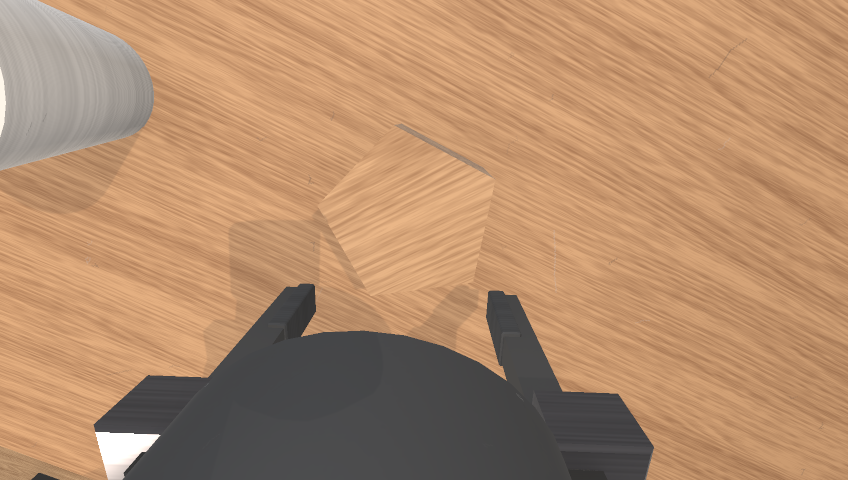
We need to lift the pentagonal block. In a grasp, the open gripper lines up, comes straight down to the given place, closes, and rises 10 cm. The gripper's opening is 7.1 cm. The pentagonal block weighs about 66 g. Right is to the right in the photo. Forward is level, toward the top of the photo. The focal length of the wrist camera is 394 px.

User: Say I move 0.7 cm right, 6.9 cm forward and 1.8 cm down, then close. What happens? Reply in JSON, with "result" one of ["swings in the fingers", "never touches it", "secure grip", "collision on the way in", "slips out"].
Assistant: {"result": "slips out"}
